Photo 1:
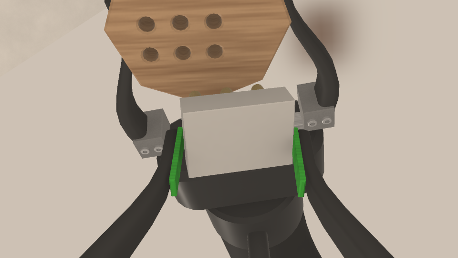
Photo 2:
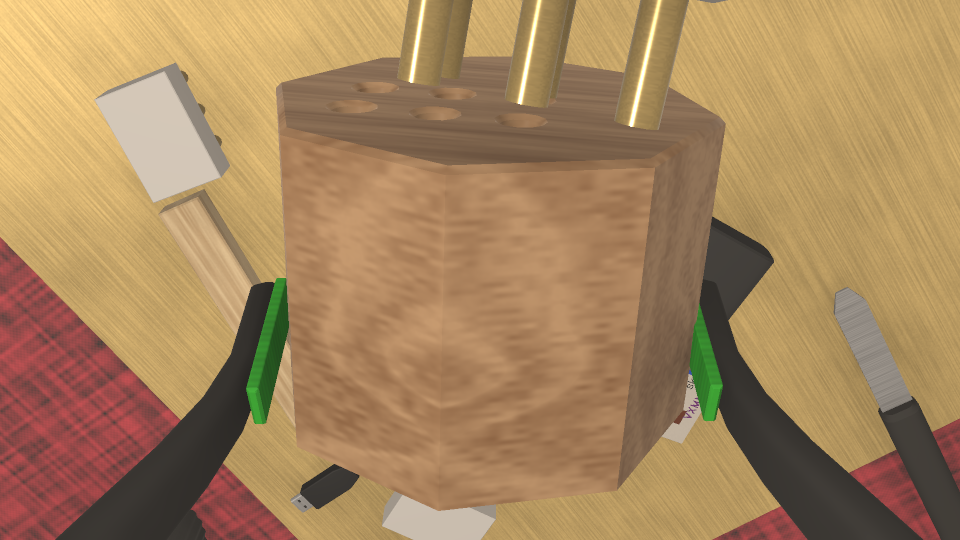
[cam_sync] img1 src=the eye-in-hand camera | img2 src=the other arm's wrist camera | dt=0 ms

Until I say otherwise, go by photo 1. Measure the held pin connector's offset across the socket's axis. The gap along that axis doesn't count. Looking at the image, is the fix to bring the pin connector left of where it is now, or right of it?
The fix is to bring it left.
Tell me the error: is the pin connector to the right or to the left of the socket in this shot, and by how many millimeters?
To the right, 15 millimeters
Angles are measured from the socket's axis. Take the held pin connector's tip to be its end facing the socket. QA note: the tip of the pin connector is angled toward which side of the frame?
Left
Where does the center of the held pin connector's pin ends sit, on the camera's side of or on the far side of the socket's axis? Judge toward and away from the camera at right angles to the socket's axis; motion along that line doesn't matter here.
Far side
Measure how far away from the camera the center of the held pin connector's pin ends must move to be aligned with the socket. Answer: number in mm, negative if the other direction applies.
-26
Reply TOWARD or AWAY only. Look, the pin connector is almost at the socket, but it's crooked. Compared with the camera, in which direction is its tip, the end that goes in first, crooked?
AWAY
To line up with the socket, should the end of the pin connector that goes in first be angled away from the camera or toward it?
toward
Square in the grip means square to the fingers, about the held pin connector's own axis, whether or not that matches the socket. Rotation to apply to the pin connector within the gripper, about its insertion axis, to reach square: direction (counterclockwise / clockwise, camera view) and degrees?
clockwise, 2°
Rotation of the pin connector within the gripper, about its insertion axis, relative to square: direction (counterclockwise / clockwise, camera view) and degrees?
counterclockwise, 2°
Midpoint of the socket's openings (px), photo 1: x=181, y=39
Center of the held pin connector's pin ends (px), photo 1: x=226, y=107
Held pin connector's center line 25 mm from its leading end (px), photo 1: x=240, y=138
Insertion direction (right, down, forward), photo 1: [-0.07, -0.61, 0.79]
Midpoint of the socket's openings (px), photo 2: x=444, y=102
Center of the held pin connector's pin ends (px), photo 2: x=531, y=98
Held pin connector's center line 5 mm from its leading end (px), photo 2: x=540, y=54
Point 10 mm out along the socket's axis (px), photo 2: x=445, y=32
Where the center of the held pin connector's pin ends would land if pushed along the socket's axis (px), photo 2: x=527, y=165
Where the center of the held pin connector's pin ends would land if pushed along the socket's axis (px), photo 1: x=225, y=96
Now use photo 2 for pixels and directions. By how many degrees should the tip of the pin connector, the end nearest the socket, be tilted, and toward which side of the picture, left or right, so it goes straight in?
8° to the right
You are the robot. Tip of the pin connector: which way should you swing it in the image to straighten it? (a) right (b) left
a
